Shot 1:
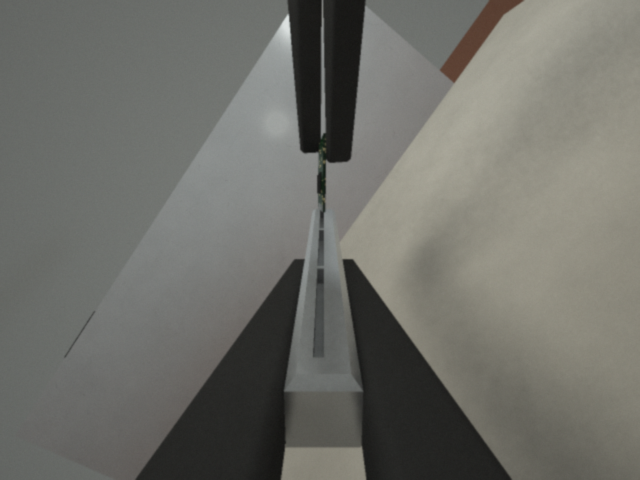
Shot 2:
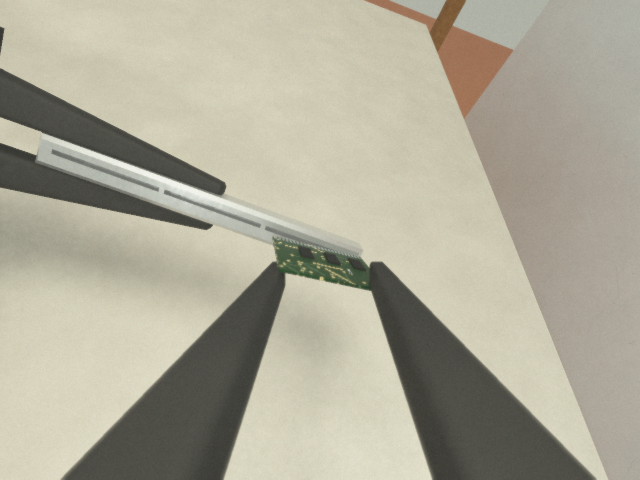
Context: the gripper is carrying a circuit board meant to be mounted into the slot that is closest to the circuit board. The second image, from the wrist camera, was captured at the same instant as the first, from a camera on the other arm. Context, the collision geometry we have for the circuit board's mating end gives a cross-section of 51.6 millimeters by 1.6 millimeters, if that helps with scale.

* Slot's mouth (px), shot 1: (321, 217)
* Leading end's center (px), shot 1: (321, 210)
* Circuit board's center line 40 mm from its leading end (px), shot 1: (321, 143)
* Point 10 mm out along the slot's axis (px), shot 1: (321, 201)
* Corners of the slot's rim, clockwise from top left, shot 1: (320, 209), (323, 209), (323, 228), (319, 228)
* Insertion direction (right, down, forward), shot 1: [0.00, 0.96, 0.26]
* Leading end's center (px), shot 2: (317, 247)
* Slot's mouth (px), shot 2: (310, 243)
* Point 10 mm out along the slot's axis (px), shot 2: (310, 249)
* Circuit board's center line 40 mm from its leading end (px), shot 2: (335, 280)
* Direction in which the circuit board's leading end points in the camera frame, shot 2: [-0.21, -0.32, 0.93]
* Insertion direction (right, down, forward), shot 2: [-0.08, -0.26, 0.96]
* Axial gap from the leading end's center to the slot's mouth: 4.0 mm
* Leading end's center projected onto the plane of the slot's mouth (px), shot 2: (317, 245)
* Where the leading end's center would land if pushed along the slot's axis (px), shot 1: (321, 216)
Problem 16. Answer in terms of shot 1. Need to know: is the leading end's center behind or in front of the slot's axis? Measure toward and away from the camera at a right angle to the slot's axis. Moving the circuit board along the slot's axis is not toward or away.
Behind
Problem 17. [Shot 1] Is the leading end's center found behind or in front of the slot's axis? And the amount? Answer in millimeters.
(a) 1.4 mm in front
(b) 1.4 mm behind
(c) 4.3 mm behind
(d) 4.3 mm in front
c
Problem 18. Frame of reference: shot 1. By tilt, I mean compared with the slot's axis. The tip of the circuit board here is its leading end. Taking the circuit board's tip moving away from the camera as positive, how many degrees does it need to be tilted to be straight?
9°
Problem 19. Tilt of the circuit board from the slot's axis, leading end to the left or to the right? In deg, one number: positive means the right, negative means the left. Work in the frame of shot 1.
-1
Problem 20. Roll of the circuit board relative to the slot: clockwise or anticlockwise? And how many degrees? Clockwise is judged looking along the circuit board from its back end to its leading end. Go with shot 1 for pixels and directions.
Anticlockwise, 4°
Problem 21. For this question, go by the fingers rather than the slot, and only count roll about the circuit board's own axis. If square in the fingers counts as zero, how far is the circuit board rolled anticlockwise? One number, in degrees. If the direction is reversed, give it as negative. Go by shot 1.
-19
